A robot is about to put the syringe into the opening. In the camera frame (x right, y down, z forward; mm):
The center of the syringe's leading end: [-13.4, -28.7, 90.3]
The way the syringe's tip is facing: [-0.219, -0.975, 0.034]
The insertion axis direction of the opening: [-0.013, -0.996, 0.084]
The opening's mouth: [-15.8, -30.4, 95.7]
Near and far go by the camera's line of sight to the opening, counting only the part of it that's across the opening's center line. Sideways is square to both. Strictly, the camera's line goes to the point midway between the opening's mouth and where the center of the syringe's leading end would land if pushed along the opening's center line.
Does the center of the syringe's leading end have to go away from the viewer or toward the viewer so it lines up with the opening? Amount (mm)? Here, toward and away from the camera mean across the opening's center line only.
5.6 mm away

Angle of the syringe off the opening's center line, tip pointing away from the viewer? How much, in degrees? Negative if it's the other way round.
-1

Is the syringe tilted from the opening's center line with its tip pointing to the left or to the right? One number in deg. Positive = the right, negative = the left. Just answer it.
-12

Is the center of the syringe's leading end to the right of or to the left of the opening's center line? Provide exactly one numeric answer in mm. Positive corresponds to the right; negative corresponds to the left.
+1.5
